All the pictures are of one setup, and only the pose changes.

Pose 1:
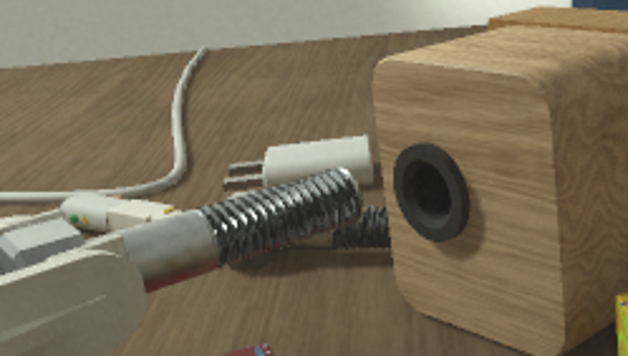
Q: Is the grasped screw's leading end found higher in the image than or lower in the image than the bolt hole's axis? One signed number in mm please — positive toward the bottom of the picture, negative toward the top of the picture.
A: -7.6
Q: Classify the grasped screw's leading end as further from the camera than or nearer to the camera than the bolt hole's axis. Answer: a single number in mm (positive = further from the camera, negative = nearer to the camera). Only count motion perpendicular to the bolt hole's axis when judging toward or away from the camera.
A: -4.2
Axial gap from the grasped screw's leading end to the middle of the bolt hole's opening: 27.4 mm

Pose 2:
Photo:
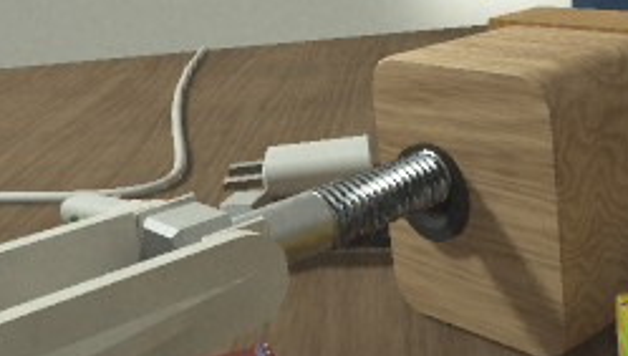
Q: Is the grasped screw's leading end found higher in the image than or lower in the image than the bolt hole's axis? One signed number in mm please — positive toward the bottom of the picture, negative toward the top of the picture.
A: -4.2
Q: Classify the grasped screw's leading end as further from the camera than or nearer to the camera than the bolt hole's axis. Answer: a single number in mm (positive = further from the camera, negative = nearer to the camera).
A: -6.6
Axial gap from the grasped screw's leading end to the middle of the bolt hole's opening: 0.6 mm

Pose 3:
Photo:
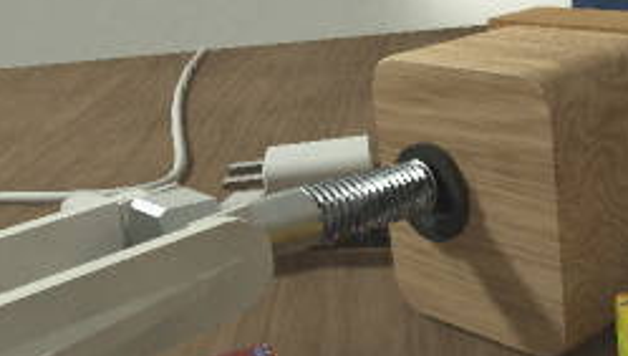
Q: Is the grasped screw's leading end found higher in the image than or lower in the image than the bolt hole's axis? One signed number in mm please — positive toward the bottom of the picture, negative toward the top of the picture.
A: -2.7
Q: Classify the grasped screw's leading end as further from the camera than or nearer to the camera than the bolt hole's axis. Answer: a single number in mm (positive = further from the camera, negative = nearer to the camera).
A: -1.0
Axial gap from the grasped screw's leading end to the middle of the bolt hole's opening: 1.6 mm

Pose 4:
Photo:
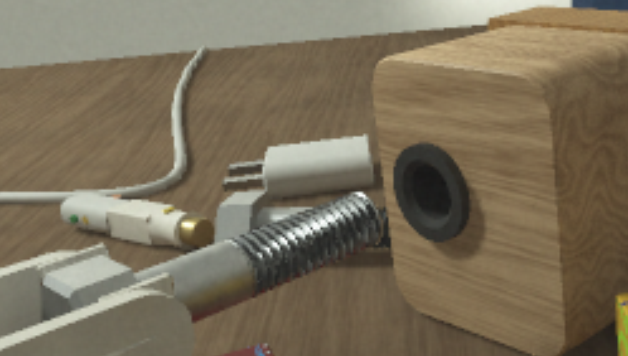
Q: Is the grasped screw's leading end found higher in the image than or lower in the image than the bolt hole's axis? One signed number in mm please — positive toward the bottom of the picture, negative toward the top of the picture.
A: 0.0
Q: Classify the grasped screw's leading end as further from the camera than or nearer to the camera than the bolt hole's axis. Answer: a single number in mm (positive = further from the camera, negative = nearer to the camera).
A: 0.0
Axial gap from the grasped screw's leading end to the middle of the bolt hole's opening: 22.2 mm

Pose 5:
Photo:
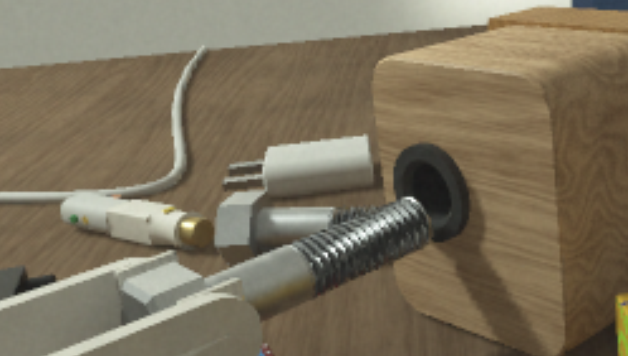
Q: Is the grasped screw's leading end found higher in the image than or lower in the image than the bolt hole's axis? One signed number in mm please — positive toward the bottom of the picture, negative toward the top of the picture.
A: 6.1
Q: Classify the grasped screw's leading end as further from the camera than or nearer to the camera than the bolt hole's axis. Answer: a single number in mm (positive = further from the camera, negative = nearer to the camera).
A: 2.9
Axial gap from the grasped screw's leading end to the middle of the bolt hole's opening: 4.8 mm

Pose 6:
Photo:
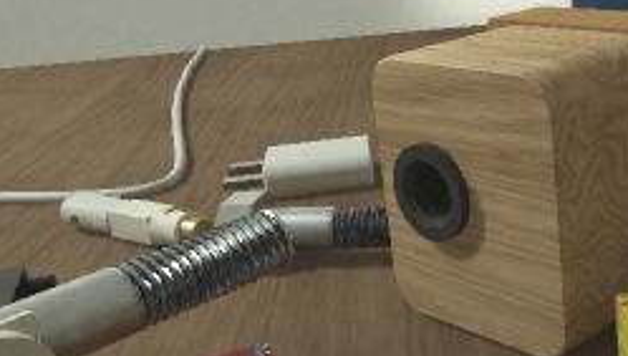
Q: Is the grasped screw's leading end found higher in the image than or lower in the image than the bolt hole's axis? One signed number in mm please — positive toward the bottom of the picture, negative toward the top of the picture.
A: -3.7
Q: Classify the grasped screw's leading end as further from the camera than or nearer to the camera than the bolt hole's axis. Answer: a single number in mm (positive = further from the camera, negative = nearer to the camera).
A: -4.2
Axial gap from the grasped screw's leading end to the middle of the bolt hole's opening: 51.7 mm

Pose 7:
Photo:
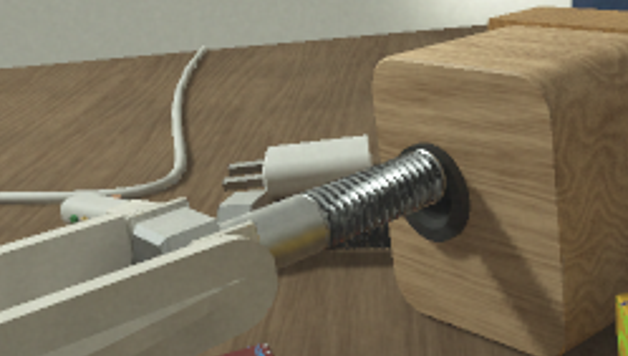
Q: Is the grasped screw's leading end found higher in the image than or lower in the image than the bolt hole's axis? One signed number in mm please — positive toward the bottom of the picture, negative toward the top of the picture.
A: -4.8
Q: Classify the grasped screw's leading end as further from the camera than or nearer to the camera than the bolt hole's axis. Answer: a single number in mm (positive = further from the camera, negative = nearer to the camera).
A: -6.9
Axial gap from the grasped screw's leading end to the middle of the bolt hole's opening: 2.1 mm
